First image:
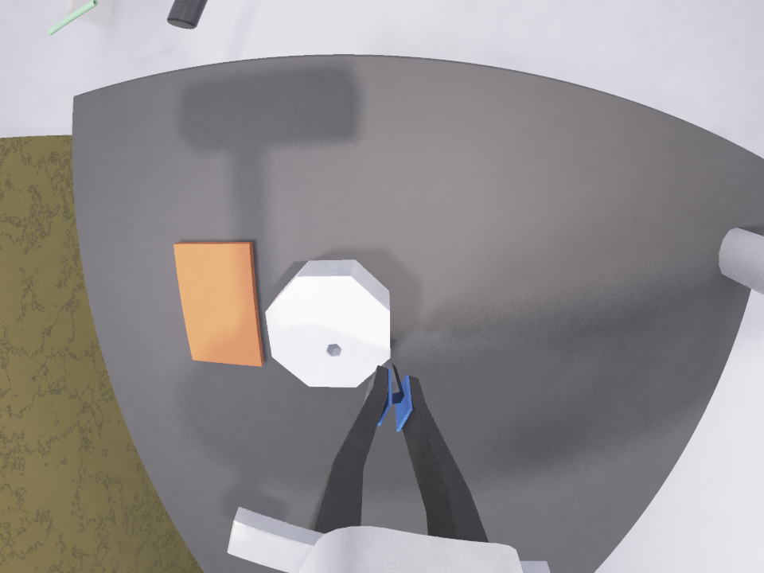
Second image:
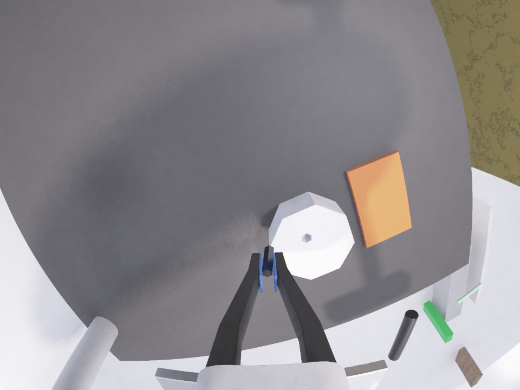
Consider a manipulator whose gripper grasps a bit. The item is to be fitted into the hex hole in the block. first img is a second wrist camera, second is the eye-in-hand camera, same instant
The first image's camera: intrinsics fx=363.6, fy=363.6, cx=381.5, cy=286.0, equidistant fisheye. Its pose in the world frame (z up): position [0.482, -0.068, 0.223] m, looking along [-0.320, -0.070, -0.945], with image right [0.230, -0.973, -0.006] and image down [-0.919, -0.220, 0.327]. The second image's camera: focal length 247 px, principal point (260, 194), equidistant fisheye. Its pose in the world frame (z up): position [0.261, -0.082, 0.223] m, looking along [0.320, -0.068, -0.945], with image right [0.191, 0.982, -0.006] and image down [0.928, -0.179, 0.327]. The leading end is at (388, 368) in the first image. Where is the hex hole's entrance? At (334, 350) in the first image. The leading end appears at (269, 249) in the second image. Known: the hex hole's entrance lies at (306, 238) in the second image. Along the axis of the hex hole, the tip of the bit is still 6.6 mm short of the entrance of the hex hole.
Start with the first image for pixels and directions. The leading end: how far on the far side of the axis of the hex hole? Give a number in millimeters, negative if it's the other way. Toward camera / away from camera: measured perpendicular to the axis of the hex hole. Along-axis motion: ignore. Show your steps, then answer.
The first image: leading end at (388, 368), hex hole at (334, 350)
The second image: leading end at (269, 249), hex hole at (306, 238)
Let g be the gap along the axis, d the offset away from the first image's camera, and s the offset to the right in the first image
s ≈ 33.1 mm
In the first image it looks 2.3 mm out along the axis: 0.5 g + 0.85 d - 0.13 s = 2.3
In the second image it looks -1.5 mm out along the axis: 0.51 g - 0.86 d - 0.05 s = -1.5
Solving: g = 6.7 mm, d = 3.8 mm
Answer: 3.8

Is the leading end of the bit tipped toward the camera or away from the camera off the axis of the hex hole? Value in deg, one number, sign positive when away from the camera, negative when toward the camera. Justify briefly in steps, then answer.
Leading end at (388, 368)
30 mm back along its center line: (395, 396)
If it were straight, that would be at (389, 399)
The difference has a component of 2.7 px toward the camera
At about 1.56 px/mm, that's 2.7 / 1.56 = 1.7 mm
Its rear end leans asin(1.7 / 30) = 3° that way, so its leading end points away from the camera
Answer: 3

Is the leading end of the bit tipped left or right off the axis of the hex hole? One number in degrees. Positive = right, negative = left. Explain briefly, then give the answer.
Leading end at (388, 368)
30 mm back along its center line: (395, 396)
If it were straight, that would be at (389, 399)
The difference has a component of 6.2 px right
At about 1.94 px/mm, that's 6.2 / 1.94 = 3.2 mm
Its rear end leans asin(3.2 / 30) = 6° that way, so its leading end points left
Answer: -6

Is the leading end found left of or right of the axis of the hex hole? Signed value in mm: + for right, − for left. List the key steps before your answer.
Leading end at (388, 368), hex hole at (334, 350)
Gap along the axis ≈ 6.6 mm
Pushed straight in, it lands at (388, 362)
Its miss has a component of 55.5 px right
Scale that way ≈ 1.68 px/mm
Offset = 55.5 / 1.68 = 33.0 mm
Answer: 33.0
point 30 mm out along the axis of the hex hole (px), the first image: (327, 378)
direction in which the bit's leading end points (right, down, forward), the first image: [-0.11, -0.28, 0.95]
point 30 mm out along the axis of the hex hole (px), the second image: (312, 257)
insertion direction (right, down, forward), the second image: [0.01, -0.33, 0.94]
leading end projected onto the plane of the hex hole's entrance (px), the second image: (269, 245)
